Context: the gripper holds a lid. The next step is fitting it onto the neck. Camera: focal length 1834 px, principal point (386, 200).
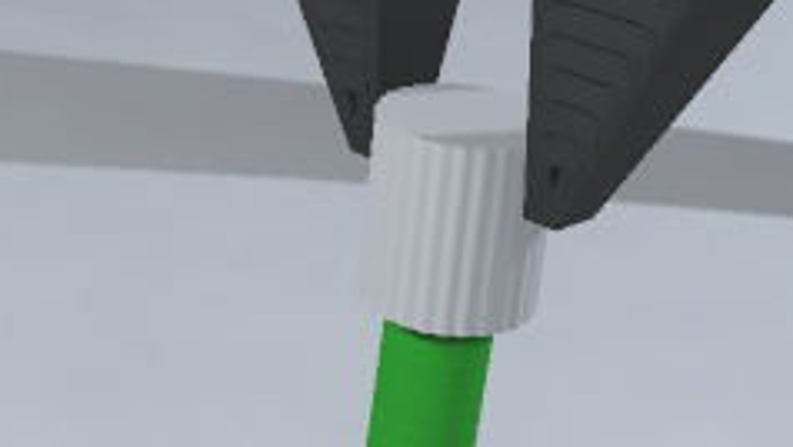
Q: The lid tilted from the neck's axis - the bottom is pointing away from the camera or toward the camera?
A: Away
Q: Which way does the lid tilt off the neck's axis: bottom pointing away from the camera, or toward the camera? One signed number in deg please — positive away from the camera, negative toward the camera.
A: +3.2
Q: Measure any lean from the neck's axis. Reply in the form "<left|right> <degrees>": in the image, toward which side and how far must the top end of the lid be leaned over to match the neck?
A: right 1.9
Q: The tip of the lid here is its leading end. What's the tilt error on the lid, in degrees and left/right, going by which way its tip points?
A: 1.9° right
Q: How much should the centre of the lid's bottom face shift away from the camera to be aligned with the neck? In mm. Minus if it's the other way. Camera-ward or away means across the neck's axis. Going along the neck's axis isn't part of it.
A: +0.2
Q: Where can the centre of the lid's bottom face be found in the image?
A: (447, 295)
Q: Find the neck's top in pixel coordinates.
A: (439, 321)
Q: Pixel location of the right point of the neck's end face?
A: (494, 329)
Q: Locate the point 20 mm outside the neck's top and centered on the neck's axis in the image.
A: (465, 154)
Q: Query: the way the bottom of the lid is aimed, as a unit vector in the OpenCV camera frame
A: [-0.09, 0.92, 0.39]
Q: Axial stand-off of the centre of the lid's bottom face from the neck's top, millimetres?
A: 3.3 mm
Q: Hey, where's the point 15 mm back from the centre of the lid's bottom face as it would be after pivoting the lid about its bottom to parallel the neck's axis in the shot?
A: (467, 170)
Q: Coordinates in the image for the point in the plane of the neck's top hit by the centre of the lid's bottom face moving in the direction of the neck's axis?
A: (443, 322)
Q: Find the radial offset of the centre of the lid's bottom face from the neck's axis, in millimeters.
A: 0.5
